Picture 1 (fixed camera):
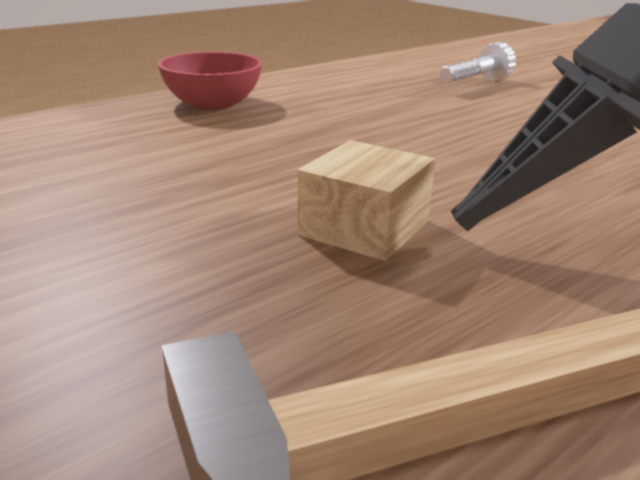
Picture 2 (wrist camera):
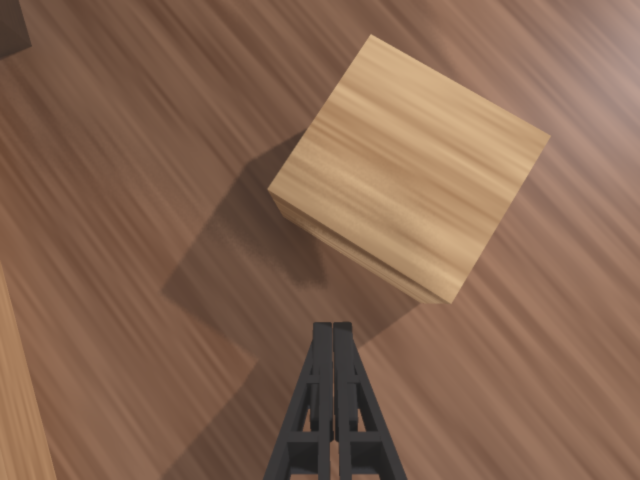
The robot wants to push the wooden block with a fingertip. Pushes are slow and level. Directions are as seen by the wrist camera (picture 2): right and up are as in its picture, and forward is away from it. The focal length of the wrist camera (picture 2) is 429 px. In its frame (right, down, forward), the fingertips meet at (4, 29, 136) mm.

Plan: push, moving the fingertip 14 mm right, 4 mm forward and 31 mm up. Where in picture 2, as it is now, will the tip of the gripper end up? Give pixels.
(375, 234)

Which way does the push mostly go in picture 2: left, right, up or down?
up

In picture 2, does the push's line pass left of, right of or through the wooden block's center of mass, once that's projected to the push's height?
Through it

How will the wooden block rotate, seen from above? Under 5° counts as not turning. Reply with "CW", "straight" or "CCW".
straight

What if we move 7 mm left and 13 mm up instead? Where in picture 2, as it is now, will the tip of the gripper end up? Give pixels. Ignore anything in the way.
(309, 290)
